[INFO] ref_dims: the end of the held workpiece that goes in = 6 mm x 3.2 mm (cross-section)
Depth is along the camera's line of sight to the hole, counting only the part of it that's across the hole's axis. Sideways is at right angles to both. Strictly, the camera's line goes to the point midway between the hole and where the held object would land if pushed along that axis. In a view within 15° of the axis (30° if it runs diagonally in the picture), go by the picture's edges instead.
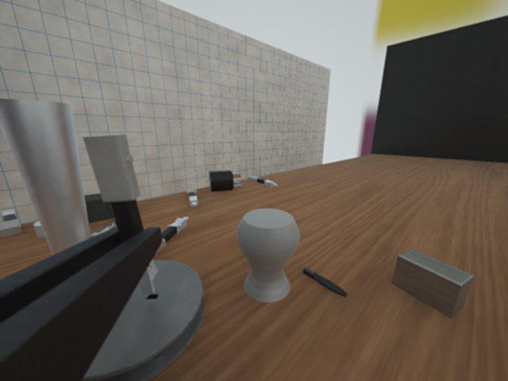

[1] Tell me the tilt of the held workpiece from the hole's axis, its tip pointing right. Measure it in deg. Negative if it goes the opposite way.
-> 5

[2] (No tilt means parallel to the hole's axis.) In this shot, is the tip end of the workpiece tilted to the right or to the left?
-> It's tilted to the right.

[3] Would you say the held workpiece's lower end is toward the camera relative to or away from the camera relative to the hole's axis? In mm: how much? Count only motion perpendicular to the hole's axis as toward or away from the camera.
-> Toward, 2 mm

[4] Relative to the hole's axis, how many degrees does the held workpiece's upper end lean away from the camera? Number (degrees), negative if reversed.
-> -1

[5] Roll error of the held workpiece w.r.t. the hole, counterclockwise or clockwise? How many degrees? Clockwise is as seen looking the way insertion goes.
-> Unclear from this view: probably between 1 degree clockwise and 33 degrees counterclockwise. I'd look again from closer, or from another side.

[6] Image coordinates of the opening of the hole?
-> (152, 296)

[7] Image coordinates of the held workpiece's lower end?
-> (149, 292)

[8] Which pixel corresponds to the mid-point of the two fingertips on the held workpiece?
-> (140, 233)

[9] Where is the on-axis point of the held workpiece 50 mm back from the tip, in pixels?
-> (126, 210)

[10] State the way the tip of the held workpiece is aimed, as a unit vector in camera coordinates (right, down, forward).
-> [0.06, 0.94, 0.33]

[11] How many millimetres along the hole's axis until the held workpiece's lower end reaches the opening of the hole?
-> 5 mm

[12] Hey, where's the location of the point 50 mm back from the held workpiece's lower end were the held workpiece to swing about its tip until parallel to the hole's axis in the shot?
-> (135, 208)
